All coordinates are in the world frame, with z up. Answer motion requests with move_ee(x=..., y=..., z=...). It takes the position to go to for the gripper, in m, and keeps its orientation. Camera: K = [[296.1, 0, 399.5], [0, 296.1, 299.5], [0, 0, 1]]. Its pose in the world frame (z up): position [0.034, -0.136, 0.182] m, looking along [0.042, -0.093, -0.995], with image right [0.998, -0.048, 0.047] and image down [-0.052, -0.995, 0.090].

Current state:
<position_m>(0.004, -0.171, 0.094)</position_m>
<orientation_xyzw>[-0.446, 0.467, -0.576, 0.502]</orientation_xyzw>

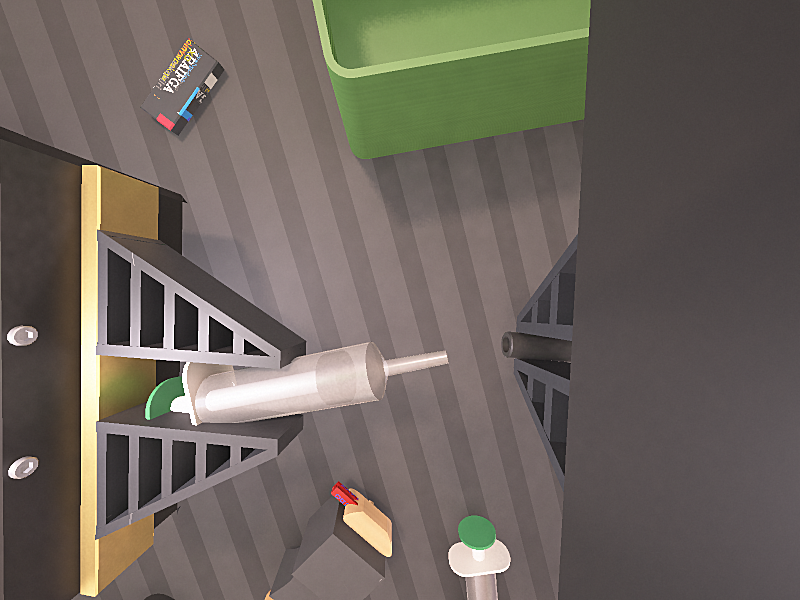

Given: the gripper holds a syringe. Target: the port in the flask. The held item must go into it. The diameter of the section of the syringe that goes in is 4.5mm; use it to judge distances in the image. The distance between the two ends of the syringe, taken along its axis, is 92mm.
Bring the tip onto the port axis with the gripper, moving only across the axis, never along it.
move_ee(x=0.004, y=-0.168, z=0.086)
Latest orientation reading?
[-0.446, 0.467, -0.576, 0.502]
